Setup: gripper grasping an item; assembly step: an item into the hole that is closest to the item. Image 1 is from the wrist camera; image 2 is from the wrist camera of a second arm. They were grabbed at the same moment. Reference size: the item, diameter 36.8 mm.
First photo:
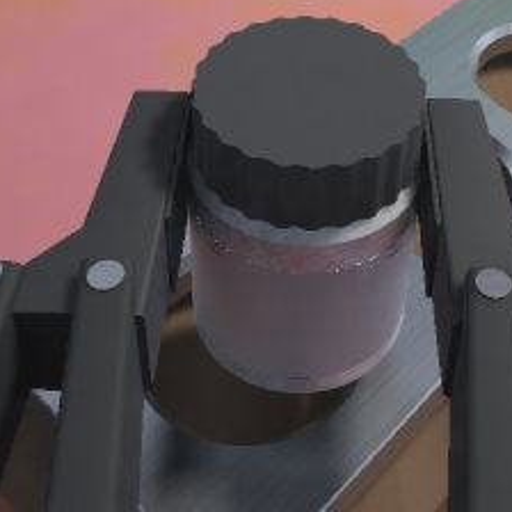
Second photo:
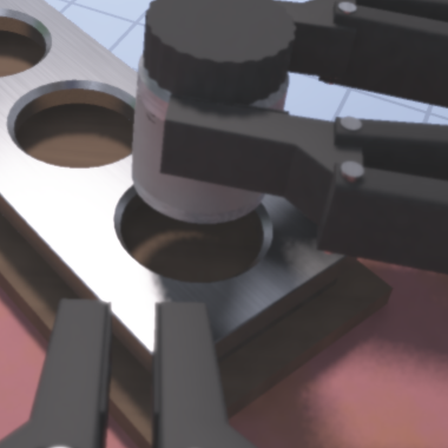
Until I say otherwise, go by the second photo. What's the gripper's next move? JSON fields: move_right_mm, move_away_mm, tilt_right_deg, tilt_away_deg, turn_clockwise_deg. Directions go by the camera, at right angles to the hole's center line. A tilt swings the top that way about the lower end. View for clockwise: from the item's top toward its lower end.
{"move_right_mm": -0.1, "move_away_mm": -8.5, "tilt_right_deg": 0, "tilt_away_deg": 0, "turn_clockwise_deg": 0}
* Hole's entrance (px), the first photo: x=250, y=330
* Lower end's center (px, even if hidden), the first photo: x=298, y=304
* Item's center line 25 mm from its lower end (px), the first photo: x=303, y=204
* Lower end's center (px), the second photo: x=198, y=180
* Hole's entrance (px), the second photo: x=192, y=222
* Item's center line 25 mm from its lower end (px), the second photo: x=208, y=106
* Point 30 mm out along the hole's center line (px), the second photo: x=204, y=136
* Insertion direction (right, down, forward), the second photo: [-0.07, 0.73, 0.67]
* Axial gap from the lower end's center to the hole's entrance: 7.4 mm
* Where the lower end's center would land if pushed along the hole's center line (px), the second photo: x=196, y=200
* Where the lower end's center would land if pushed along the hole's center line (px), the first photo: x=297, y=331
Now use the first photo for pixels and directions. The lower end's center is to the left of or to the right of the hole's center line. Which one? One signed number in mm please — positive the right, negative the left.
8.5
